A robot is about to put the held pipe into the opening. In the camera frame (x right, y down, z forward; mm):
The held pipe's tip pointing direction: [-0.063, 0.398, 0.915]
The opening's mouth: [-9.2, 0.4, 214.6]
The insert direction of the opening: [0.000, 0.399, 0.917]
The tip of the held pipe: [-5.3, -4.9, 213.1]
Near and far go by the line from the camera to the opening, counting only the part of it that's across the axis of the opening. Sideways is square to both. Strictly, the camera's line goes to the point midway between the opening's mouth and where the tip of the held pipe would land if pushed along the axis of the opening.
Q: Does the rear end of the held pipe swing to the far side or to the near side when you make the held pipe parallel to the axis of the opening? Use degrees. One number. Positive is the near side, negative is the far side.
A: 0

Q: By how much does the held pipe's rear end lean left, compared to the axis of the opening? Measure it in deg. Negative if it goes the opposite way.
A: -4

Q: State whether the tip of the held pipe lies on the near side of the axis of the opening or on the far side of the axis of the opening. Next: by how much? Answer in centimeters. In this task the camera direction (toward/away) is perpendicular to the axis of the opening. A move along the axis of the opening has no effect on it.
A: Far side, 0.39 cm

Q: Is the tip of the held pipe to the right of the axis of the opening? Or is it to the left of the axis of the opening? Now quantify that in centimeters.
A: Right, 0.43 cm
